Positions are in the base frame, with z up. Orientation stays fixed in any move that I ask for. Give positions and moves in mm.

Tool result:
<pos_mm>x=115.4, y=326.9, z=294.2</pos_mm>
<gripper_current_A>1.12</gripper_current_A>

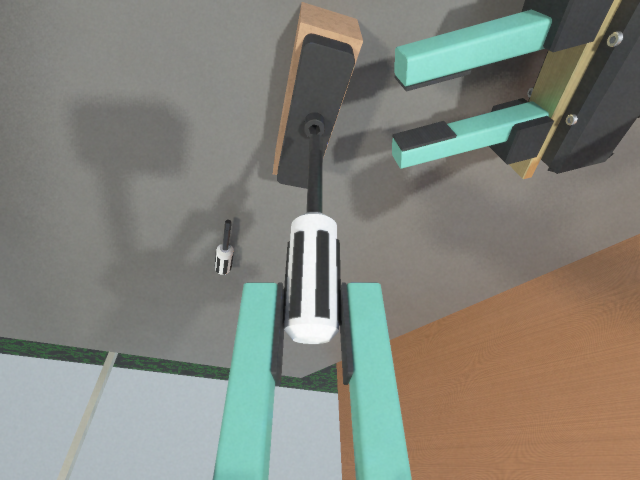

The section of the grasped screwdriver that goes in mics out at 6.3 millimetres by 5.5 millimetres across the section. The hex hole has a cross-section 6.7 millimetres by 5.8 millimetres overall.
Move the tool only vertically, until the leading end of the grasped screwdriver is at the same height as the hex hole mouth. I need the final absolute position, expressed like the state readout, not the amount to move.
x=115.4, y=326.9, z=270.2
